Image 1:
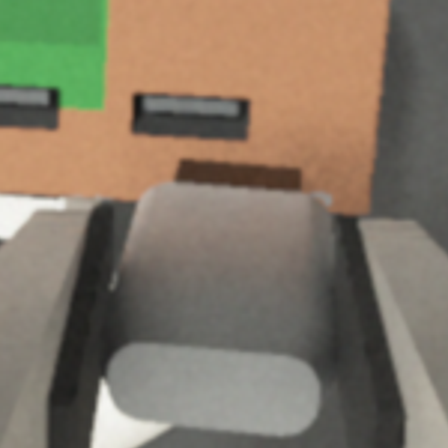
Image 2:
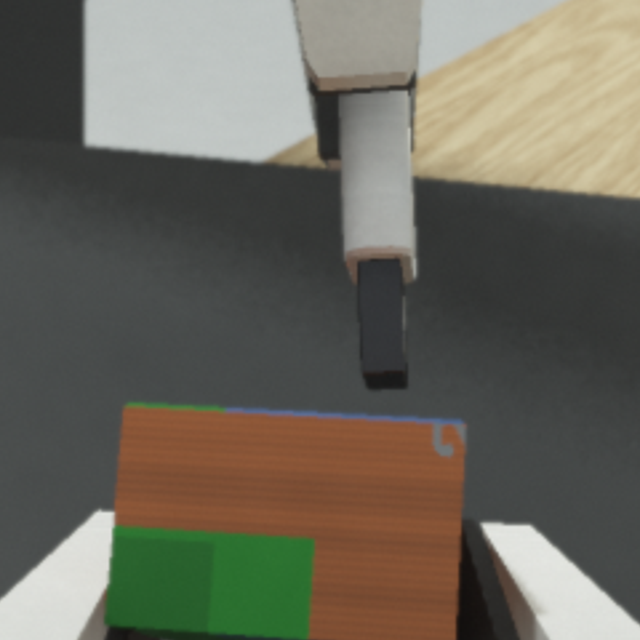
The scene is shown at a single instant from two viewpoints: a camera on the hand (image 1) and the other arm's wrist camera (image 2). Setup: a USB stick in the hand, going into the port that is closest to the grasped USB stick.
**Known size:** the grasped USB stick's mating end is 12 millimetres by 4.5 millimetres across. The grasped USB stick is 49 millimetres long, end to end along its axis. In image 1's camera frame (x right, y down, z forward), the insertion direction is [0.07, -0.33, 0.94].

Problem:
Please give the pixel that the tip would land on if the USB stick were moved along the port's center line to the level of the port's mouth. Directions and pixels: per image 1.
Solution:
(237, 134)
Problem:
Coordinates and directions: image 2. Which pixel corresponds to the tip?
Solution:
(385, 382)
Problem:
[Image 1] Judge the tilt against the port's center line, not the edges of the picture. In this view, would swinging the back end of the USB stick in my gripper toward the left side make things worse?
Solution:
Yes
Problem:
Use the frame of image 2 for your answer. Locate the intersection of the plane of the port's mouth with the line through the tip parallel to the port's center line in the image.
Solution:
(378, 506)
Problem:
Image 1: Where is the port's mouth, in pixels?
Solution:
(190, 116)
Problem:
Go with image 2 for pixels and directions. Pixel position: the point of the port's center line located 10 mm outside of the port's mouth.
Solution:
(365, 402)
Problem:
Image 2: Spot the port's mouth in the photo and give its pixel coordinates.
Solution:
(359, 499)
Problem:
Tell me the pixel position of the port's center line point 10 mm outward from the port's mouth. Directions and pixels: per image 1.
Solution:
(189, 152)
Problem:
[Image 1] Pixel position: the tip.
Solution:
(238, 184)
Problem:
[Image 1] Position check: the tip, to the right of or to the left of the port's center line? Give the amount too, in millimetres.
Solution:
right, 4.9 mm
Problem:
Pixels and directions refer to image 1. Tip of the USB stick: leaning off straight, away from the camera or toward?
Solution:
Away
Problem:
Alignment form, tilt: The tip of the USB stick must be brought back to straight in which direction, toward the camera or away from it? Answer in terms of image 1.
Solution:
The tip must be brought back 6° toward the camera.
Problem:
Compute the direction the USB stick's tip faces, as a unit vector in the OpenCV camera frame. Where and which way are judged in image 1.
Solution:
[0.12, -0.23, 0.96]
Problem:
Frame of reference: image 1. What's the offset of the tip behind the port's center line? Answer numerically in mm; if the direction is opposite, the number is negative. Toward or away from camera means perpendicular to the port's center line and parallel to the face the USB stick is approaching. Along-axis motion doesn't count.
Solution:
2.0
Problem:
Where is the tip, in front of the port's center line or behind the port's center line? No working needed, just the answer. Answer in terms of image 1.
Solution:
behind
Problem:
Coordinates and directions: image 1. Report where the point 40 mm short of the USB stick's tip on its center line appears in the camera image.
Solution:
(218, 340)
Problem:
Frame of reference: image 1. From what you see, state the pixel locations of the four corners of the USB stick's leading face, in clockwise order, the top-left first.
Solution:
(178, 156), (302, 167), (298, 211), (175, 200)
